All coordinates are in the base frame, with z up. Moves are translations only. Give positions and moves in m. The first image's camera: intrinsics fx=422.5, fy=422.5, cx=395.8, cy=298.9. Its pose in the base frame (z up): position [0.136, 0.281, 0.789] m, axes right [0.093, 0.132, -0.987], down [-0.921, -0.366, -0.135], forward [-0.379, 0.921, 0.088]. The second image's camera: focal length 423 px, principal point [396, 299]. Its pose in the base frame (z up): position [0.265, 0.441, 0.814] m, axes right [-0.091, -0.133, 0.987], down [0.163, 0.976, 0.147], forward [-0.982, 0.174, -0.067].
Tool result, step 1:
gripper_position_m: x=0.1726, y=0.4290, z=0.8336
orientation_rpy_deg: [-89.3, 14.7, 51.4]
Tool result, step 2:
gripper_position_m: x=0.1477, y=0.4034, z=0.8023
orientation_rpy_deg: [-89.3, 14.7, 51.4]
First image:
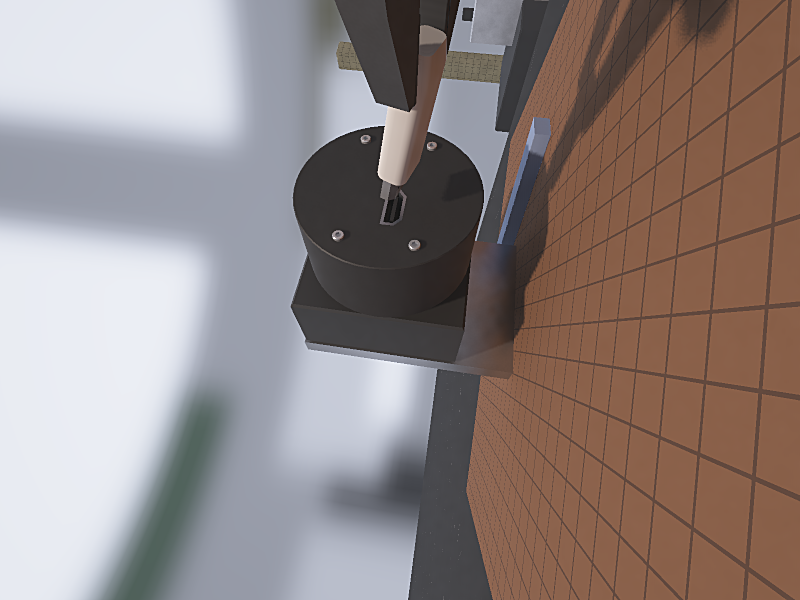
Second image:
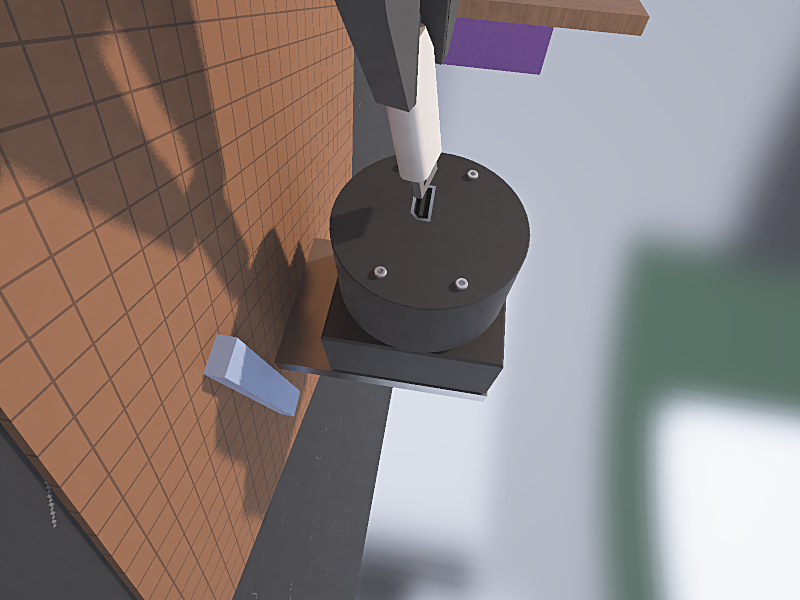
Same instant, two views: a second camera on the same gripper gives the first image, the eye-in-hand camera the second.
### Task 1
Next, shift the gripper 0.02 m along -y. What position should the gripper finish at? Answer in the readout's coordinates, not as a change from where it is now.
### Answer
x=0.1477, y=0.3834, z=0.8023
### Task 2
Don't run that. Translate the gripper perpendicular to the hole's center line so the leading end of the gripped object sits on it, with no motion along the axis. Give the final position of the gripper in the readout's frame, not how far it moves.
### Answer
x=0.1476, y=0.4033, z=0.8026
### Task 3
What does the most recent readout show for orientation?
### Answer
[-89.3, 14.7, 51.4]
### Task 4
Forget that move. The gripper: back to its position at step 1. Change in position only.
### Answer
x=0.0249, y=0.0256, z=0.0313
